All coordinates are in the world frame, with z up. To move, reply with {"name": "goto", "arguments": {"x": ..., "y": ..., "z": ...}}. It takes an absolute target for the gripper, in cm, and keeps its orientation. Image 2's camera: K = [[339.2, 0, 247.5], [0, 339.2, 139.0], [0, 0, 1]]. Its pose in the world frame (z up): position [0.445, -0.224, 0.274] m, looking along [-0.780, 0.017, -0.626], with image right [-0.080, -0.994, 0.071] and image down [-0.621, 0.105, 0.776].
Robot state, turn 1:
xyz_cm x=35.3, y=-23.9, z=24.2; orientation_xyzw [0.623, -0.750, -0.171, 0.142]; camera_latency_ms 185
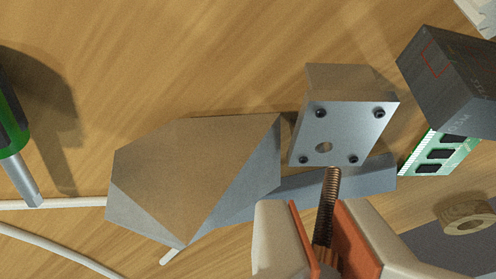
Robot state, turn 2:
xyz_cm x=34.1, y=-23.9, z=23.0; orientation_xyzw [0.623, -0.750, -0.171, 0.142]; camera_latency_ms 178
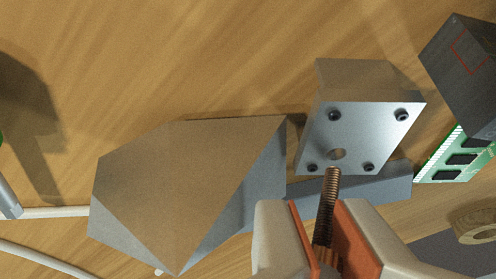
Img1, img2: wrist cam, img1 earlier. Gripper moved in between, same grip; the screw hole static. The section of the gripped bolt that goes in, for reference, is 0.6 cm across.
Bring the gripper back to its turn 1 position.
{"name": "goto", "arguments": {"x": 35.3, "y": -23.9, "z": 24.2}}
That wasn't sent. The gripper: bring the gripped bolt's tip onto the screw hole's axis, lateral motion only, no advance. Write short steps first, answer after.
Now at x=34.1, y=-23.9, z=23.0
Move by x=0.5, y=-0.1, z=0.0
x: 34.1 + 0.5 = 34.6
y: -23.9 - 0.1 = -24.0
z: 23.0 + 0.0 = 23.0
Answer: {"name": "goto", "arguments": {"x": 34.6, "y": -24.0, "z": 23.0}}
